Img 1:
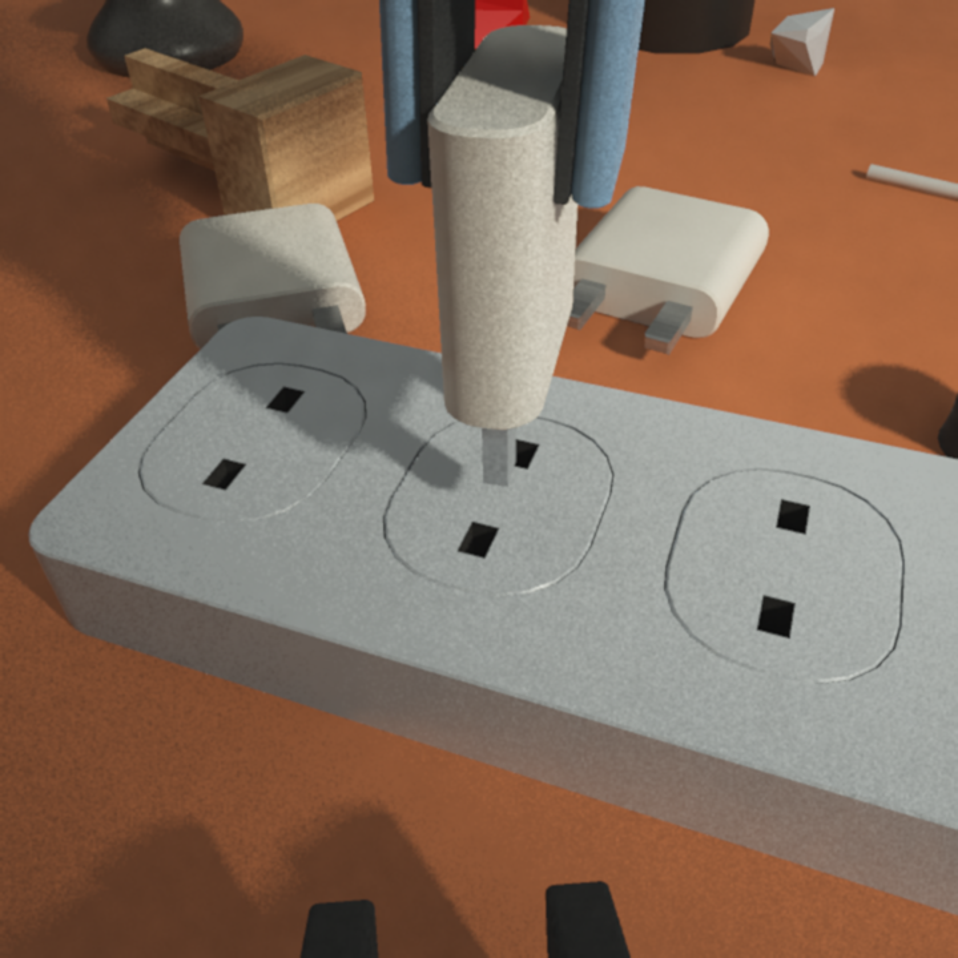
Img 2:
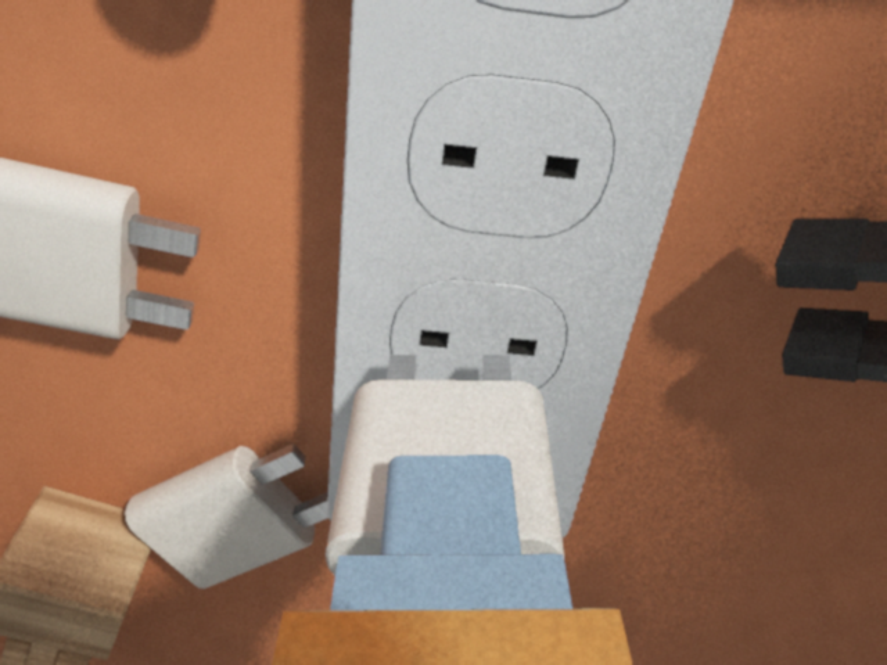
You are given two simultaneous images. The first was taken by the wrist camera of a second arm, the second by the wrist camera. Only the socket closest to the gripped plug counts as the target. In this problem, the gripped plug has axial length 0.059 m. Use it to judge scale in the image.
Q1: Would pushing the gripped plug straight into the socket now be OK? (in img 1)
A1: Not yet. Tilt the gripped plug's tail end 2.1° toward the camera, pivoting on its tip. Twist it 7.5° clockwise, as seen from its tail end. Move the gripped plug 2 mm left and 7 mm toward the camera. Then slide it straight in.
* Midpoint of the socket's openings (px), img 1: (500, 494)
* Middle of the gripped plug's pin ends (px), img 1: (512, 432)
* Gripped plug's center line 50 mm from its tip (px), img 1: (513, 140)
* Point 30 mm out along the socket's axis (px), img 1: (501, 349)
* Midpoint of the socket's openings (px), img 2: (478, 343)
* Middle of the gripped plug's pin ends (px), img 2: (449, 360)
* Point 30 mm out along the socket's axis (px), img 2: (485, 422)
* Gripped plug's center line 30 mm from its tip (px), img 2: (447, 447)
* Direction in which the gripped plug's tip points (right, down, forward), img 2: [0.02, -0.57, 0.82]
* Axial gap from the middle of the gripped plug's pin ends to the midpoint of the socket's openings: 8 mm
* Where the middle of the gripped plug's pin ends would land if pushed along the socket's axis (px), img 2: (449, 341)
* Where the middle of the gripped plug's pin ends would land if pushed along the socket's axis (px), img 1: (512, 466)
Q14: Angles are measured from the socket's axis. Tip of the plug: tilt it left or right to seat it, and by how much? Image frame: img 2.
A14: Left by 2.1°
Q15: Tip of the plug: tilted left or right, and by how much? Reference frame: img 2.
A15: Right by 2.1°
